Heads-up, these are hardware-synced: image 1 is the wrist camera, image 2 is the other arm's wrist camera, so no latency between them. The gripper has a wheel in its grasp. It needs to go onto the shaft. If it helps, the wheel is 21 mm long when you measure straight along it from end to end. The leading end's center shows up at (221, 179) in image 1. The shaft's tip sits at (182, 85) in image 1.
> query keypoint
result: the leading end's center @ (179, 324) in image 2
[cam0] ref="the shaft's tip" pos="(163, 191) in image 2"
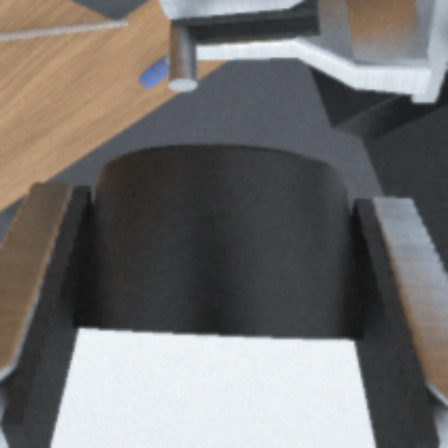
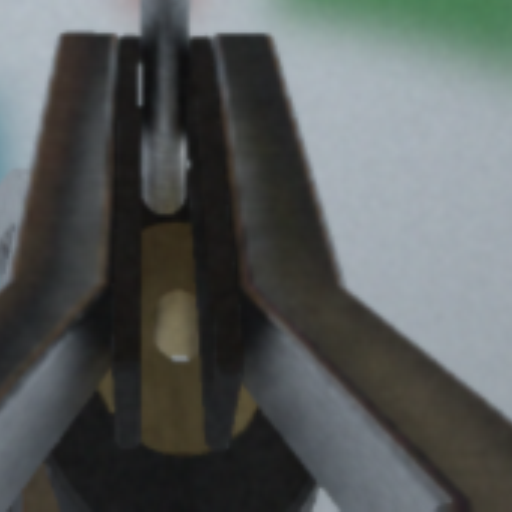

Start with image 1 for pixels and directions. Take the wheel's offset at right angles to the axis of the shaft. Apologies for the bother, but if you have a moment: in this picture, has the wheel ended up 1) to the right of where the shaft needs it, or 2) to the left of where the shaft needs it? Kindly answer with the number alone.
1
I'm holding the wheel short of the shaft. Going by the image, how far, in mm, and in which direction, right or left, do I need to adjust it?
6.8 mm, left
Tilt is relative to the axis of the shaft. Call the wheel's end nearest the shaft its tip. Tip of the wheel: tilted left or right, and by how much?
Right by 4°
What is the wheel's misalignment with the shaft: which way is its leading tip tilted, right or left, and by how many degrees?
Right, 4 degrees
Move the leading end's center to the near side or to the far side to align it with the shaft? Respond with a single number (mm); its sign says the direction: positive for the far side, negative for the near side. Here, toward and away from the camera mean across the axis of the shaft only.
-0.4
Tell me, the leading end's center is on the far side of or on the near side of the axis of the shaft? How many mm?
far side, 0.4 mm
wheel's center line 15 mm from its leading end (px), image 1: (218, 283)
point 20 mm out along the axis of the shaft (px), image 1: (182, 196)
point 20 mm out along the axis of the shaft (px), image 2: (163, 279)
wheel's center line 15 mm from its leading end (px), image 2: (179, 371)
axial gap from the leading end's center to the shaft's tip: 17.4 mm
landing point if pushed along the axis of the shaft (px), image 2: (181, 246)
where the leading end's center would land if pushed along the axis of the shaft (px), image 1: (217, 85)
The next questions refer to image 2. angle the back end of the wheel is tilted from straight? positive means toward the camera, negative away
-5°
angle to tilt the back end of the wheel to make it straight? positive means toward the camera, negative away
+5°
